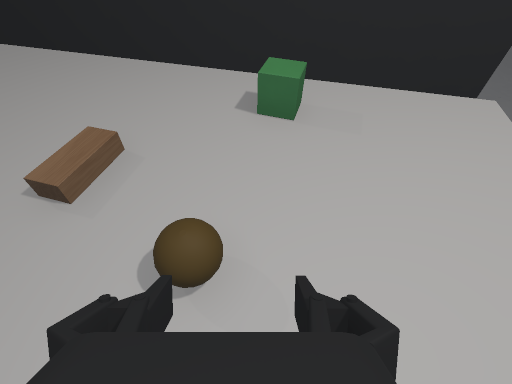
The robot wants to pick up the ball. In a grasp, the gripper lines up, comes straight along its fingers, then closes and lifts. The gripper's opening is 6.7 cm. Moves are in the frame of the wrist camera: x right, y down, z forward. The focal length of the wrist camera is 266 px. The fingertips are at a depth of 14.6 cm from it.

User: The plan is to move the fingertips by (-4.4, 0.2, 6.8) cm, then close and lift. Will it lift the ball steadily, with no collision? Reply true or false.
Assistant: false
